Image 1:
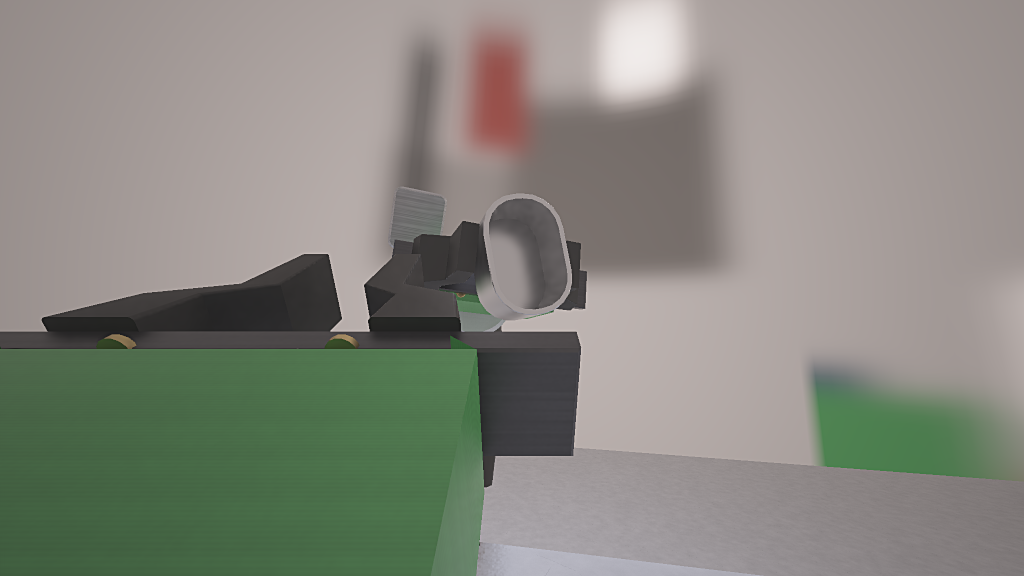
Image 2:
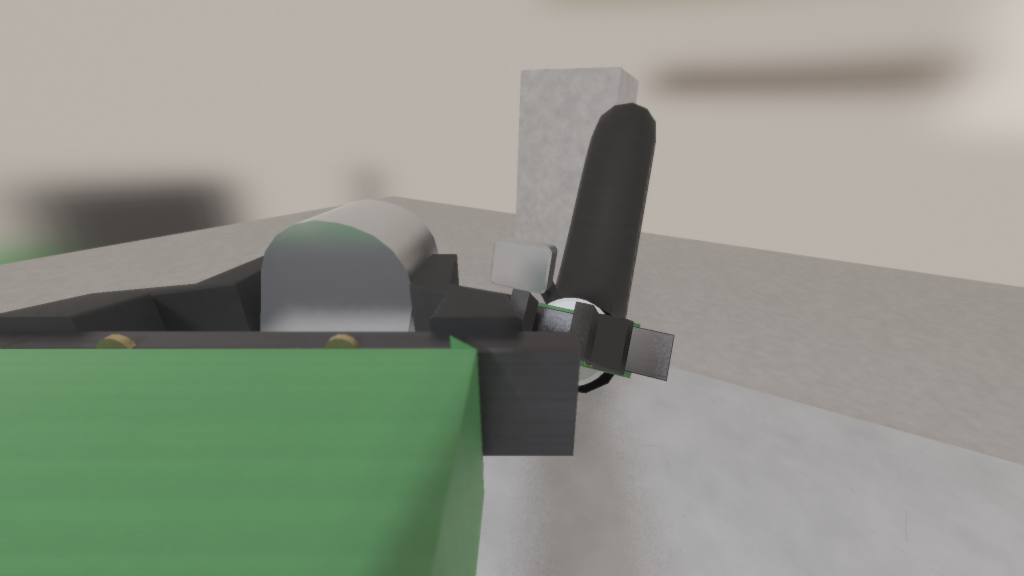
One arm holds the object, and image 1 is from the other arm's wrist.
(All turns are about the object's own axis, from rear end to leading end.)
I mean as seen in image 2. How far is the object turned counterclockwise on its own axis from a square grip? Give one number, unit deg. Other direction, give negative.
-15.6
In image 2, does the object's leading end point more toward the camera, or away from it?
Away
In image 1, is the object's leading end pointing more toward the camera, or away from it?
Toward
